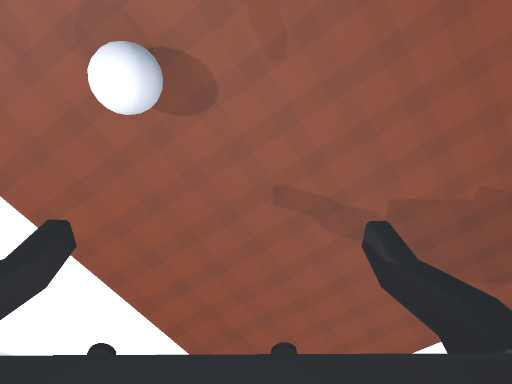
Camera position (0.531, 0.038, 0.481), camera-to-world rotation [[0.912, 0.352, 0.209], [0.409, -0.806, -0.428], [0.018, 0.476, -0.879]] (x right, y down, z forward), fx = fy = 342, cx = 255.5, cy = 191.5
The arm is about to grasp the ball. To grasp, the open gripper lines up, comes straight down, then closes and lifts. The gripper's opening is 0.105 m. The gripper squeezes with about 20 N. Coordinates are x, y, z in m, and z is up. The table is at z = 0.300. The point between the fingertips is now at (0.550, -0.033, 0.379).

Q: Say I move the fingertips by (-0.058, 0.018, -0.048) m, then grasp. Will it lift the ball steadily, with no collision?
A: No
